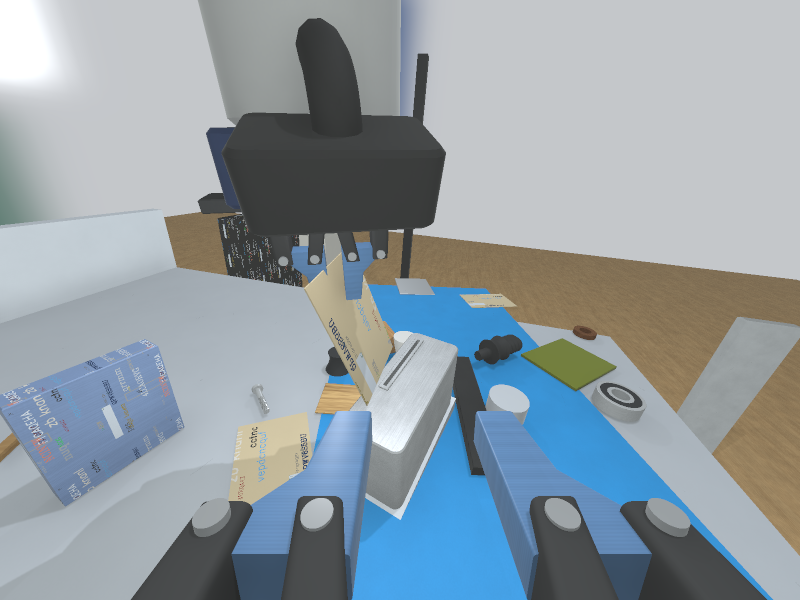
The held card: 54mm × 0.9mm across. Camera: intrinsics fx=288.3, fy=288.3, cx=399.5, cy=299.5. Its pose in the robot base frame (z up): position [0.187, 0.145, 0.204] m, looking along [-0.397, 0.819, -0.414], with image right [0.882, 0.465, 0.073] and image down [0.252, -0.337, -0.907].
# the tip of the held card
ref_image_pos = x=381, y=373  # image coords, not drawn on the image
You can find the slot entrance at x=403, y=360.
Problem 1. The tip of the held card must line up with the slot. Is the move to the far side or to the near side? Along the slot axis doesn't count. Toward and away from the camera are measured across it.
Far side
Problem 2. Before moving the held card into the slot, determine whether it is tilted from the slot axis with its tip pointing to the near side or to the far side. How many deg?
1 degree to the near side
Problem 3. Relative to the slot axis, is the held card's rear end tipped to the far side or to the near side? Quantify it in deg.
1 degree to the far side
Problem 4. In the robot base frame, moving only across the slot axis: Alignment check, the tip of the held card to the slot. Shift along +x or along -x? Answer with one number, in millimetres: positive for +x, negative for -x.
5.5
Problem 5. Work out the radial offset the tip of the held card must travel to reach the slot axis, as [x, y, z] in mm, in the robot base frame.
[5.5, 23.0, 2.9]
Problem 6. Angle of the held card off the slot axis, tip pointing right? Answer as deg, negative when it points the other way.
18
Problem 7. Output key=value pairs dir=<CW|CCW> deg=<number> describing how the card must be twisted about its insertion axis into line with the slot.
dir=CW deg=12
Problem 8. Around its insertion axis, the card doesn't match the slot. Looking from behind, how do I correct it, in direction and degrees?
Clockwise by 12°
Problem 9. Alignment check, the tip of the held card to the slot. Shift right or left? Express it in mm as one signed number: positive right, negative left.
16.1
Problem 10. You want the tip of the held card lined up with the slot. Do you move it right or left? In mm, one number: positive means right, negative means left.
16.1
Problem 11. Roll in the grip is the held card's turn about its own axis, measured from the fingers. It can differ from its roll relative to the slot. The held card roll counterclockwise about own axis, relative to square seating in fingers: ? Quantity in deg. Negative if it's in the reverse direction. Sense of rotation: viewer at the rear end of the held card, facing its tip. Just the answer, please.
-30
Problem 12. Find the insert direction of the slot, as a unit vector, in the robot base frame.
[0.00, 0.13, -0.99]
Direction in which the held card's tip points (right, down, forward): [0.29, 0.83, 0.48]
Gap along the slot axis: 4.4 mm
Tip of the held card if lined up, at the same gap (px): x=403, y=355
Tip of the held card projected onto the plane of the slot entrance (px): x=381, y=377
